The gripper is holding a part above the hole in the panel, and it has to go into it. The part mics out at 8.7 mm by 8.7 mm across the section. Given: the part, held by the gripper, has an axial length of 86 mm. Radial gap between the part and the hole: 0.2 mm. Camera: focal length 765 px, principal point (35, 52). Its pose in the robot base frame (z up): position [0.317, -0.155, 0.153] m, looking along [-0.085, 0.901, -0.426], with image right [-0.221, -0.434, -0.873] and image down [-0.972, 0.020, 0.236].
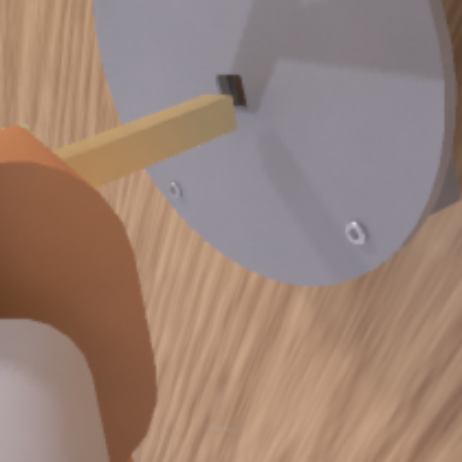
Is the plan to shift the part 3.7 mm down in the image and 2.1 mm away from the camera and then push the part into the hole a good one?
No. That move goes the wrong way. Swing the part's back end 8° away from the camera, pivoting on its tip. Twist it 3° counterclockwise, as seen from its back end. Move the part 3.7 mm up in the image and 2.1 mm away from the camera. Then push it straight in.
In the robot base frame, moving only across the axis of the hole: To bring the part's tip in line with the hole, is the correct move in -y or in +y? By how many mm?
+y, 3.0 mm
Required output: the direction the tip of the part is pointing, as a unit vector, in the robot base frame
[-0.01, 0.14, -0.99]
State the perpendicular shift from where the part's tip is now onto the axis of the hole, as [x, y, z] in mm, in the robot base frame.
[3.1, 3.0, 0.0]
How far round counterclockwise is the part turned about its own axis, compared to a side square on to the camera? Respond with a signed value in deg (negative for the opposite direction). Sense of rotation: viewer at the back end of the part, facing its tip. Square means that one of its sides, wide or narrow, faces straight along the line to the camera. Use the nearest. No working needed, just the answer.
-20
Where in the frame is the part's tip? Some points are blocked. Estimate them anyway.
(222, 111)
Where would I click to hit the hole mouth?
(231, 92)
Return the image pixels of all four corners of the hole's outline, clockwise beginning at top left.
(215, 75), (239, 75), (246, 110), (222, 108)
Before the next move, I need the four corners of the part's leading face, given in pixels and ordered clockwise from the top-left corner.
(208, 95), (232, 96), (237, 127), (212, 125)
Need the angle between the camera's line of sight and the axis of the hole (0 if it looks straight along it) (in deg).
52°
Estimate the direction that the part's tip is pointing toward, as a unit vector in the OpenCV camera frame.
[0.80, -0.22, 0.55]
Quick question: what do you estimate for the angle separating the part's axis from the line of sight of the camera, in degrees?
45°
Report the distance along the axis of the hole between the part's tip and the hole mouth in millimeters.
6.2 mm
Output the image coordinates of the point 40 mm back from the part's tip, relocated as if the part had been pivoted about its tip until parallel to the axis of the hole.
(85, 159)
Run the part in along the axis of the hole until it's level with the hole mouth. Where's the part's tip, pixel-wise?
(241, 104)
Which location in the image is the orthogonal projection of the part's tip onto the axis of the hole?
(212, 98)
